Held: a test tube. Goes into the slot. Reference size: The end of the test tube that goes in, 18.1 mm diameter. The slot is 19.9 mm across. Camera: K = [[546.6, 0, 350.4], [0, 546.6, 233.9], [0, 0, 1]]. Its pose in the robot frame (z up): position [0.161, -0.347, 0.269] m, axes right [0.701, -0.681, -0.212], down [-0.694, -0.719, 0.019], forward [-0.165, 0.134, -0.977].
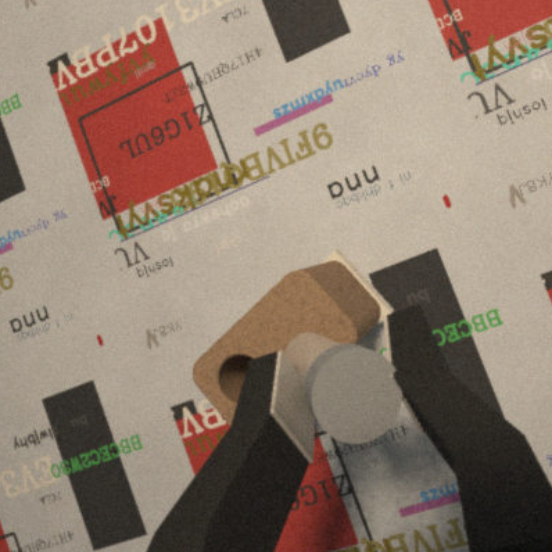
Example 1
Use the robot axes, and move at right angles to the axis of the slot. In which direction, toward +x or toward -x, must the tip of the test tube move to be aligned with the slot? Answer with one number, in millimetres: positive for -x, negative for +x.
30
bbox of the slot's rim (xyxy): [217, 355, 264, 405]
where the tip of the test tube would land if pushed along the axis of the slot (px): x=312, y=353
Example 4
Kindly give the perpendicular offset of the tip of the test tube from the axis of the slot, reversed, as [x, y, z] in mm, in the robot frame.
[-29.6, 11.9, 0.0]
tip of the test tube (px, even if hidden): x=308, y=356
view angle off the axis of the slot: 28°
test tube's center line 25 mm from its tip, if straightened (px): x=286, y=374
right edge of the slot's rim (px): x=264, y=381
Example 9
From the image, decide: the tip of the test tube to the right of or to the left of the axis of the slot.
right
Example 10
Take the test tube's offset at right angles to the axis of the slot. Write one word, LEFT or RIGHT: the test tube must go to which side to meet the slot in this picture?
LEFT
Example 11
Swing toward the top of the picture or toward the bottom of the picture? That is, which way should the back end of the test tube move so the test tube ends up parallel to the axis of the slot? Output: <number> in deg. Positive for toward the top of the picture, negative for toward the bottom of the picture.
-7
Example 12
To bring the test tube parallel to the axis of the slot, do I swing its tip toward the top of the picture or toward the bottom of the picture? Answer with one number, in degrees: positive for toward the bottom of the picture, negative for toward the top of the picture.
-7
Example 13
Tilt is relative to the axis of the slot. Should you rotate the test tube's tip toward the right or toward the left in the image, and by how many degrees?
Toward the right, 25°
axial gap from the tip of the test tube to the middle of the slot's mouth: 6 mm
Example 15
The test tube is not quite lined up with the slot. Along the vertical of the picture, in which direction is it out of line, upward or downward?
Upward
